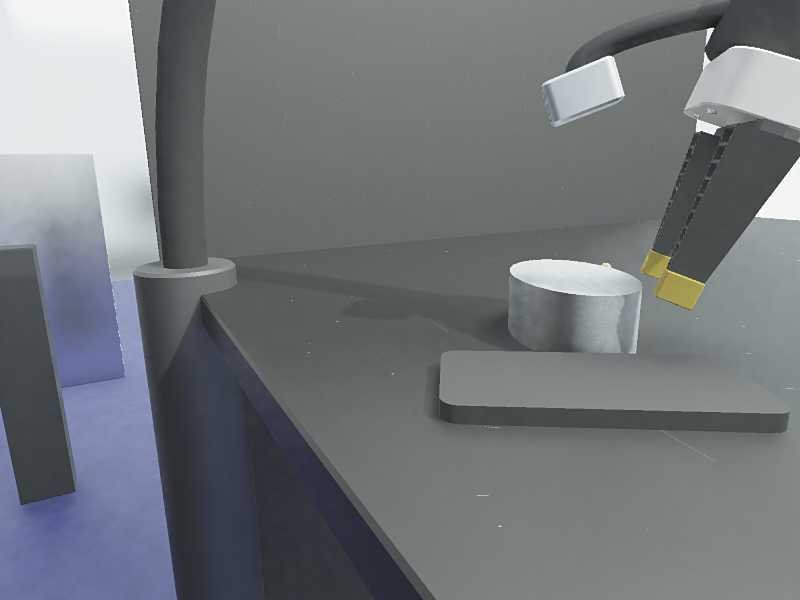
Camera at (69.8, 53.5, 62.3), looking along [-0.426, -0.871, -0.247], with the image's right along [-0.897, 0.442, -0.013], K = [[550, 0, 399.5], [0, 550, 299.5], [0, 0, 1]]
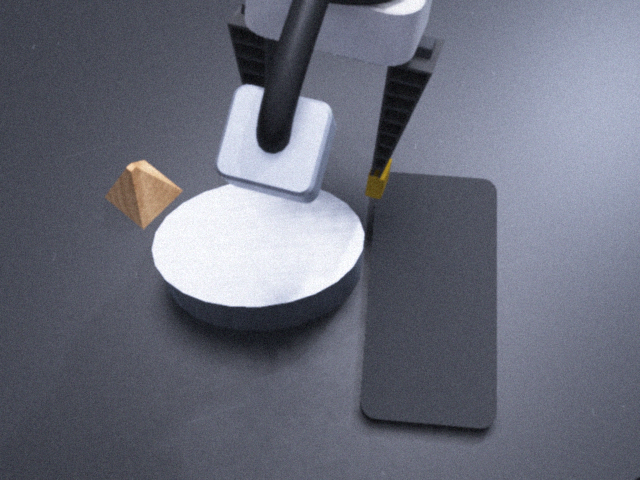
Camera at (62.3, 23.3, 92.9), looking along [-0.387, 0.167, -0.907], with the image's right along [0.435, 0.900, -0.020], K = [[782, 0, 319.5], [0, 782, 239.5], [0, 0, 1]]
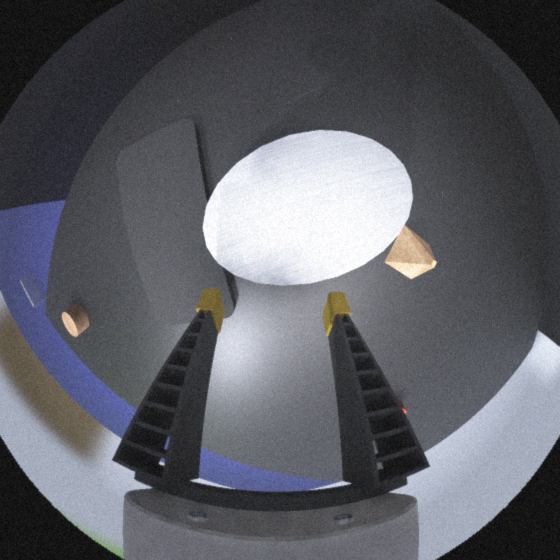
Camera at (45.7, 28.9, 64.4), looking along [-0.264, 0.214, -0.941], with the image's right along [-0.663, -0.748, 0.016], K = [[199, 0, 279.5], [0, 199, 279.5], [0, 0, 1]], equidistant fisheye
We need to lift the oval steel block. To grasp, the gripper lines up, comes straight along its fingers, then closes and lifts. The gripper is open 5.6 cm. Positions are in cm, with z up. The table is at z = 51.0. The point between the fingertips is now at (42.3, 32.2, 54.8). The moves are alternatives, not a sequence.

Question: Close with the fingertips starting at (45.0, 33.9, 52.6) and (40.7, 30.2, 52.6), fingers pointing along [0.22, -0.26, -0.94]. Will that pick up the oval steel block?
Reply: No

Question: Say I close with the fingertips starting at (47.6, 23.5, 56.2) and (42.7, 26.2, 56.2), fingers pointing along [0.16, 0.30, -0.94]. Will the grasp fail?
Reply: Yes.

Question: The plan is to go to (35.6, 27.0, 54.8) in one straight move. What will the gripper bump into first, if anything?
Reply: Nothing

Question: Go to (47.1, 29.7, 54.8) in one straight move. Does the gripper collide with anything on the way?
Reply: Yes
